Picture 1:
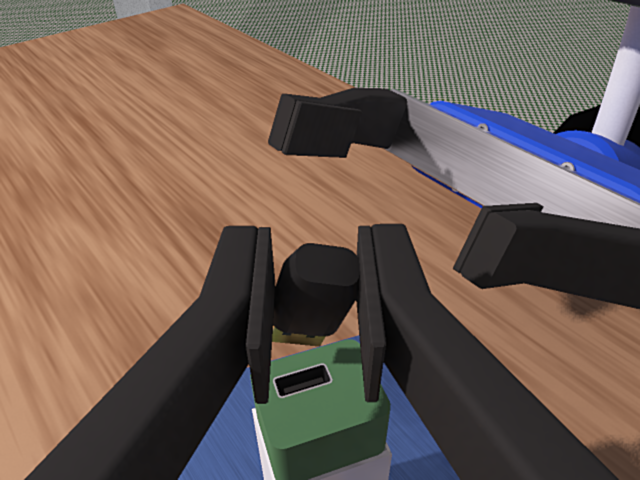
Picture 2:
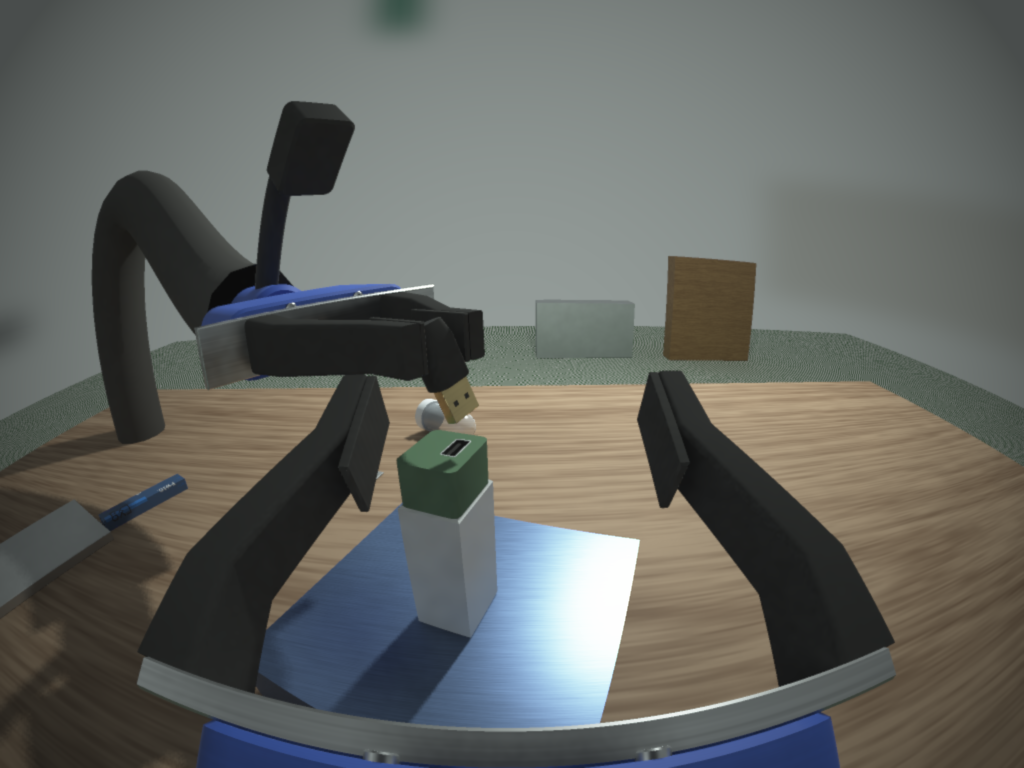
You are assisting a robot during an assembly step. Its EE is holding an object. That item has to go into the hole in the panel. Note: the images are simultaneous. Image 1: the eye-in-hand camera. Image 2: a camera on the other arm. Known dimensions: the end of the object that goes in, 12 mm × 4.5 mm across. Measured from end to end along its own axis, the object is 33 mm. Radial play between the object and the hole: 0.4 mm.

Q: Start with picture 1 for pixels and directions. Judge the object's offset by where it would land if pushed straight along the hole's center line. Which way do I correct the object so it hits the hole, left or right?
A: right

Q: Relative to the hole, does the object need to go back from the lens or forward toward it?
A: Forward toward the lens, 3 mm.

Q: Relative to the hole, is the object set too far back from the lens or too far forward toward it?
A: Too far back from the lens, 3 mm.

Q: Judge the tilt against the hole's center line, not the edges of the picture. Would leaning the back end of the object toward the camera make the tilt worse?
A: Yes

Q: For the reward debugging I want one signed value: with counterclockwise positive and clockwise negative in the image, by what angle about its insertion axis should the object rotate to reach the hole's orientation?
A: 19°

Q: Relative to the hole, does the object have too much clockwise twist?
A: Yes.

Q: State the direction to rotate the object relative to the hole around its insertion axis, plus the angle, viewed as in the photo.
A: counterclockwise, 19°

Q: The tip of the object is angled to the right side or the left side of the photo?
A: It is angled to the left side.

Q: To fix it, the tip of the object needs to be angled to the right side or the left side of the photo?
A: It needs to be angled to the right side.

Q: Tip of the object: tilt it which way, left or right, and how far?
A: 12° to the right
